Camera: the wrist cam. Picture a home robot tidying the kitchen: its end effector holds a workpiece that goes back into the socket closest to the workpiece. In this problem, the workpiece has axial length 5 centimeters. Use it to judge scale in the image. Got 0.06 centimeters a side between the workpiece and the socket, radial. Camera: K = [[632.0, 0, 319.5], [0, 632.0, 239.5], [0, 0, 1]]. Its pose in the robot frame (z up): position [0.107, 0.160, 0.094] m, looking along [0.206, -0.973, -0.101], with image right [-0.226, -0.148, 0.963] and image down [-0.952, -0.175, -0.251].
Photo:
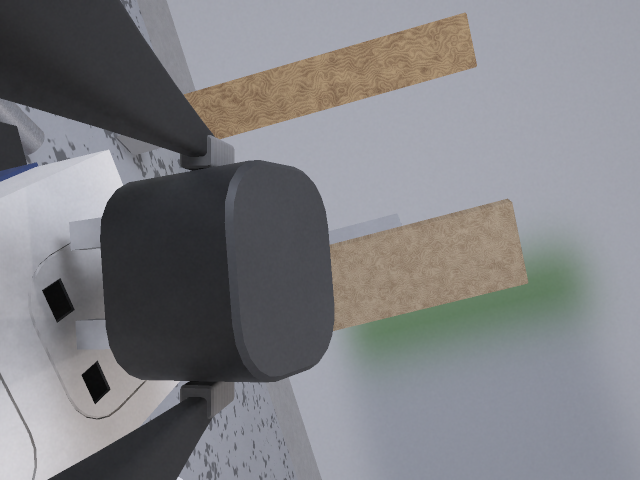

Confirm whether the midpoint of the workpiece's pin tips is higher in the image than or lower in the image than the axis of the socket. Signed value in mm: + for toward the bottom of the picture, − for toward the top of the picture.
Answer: -9.0
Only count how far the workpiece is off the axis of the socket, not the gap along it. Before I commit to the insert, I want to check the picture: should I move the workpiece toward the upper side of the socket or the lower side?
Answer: Move it toward the lower side in the picture.
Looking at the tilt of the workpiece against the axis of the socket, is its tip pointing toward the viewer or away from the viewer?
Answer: away
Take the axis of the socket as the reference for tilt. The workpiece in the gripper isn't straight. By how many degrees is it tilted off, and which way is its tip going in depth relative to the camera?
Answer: 3.9°, tip away from the camera
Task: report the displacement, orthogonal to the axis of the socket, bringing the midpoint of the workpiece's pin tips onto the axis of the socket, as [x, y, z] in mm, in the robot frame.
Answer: [-8.7, -2.7, -0.8]
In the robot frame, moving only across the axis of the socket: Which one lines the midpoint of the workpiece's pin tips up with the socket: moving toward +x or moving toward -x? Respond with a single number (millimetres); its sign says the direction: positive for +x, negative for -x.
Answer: -8.7
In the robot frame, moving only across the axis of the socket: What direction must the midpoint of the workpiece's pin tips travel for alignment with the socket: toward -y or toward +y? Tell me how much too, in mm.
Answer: 2.7 mm -y
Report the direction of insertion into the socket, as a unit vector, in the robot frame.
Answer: [0.17, -0.29, -0.94]
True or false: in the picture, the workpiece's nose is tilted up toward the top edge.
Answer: True
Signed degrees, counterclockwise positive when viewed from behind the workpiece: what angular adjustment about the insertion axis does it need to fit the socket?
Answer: +24.1
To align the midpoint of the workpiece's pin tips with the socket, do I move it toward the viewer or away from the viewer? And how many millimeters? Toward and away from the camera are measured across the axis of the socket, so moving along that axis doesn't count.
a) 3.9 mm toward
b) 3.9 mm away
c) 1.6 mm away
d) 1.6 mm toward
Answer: c
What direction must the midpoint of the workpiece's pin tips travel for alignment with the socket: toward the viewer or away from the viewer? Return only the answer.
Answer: away
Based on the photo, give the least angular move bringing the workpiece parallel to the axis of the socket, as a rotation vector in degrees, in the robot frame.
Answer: [4, 2, 0]
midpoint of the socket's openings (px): (103, 321)
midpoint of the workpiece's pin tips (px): (111, 282)
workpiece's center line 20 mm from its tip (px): (175, 277)
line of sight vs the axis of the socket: 46.4 degrees
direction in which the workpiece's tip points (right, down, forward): [-0.88, 0.09, 0.47]
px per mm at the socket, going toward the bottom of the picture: 4.1
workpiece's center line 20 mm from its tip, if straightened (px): (179, 273)
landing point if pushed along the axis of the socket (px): (95, 284)
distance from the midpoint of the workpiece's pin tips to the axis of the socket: 9.2 mm
